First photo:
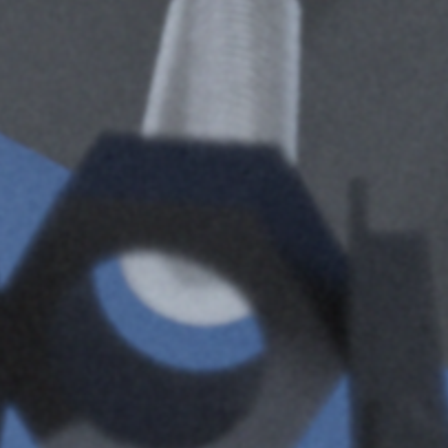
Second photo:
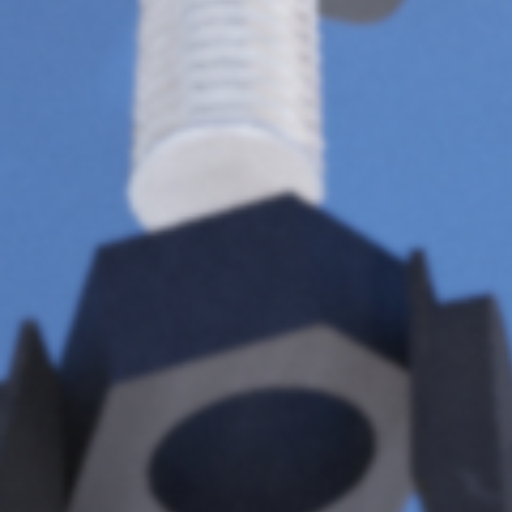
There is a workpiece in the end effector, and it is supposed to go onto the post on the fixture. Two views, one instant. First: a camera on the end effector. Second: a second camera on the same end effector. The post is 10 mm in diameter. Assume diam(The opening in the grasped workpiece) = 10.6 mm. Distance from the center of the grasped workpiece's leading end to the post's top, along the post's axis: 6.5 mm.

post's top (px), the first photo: (203, 251)
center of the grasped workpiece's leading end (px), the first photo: (193, 278)
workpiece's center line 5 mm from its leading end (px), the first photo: (172, 322)
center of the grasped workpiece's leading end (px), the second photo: (236, 319)
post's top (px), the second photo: (226, 197)
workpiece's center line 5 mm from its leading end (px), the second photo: (251, 400)
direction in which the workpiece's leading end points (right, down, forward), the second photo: [-0.21, -0.65, 0.73]
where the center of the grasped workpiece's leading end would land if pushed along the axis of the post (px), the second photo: (237, 220)
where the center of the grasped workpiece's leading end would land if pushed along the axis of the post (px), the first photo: (201, 222)
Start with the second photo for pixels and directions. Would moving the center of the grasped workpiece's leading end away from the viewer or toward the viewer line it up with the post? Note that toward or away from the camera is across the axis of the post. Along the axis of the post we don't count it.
toward
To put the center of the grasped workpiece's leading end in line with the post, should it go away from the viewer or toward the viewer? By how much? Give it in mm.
1.7 mm toward
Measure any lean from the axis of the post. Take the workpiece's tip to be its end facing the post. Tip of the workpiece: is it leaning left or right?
Left.
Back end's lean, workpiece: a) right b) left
a
